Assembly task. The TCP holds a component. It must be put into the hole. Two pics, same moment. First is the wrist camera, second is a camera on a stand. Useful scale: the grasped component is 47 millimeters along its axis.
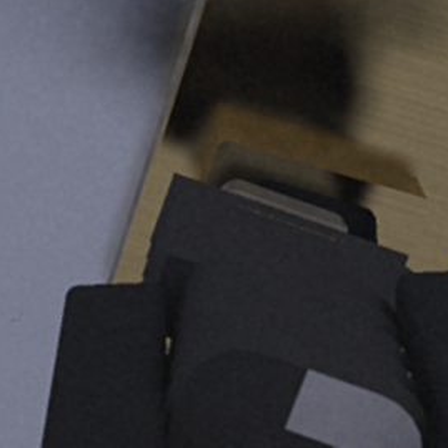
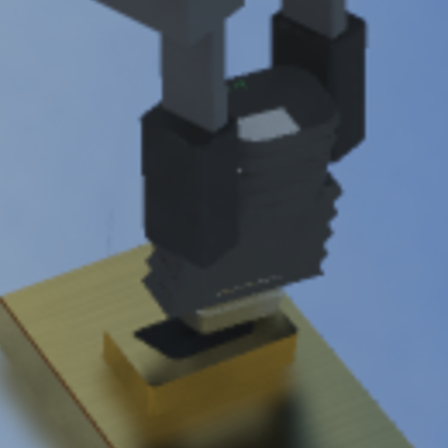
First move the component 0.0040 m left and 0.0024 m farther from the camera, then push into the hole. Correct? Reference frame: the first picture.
No. That move goes the wrong way. Swing the component's tail end 2 degrees right and 4 degrees farther from the camera, pivoting on its tip. Shift the component 0.0040 m right and 0.0024 m farther from the camera. Then slide it straight in.
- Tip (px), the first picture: (276, 225)
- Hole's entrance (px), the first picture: (307, 224)
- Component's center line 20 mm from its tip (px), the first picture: (281, 299)
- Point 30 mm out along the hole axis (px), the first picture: (339, 357)
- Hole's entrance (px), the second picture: (201, 328)
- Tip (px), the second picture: (227, 306)
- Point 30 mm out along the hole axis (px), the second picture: (215, 199)
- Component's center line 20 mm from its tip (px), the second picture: (245, 220)
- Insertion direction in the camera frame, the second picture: [-0.05, 0.82, 0.58]
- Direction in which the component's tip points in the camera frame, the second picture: [-0.12, 0.81, 0.57]
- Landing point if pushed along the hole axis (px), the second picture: (225, 320)
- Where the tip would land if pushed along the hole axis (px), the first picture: (274, 213)
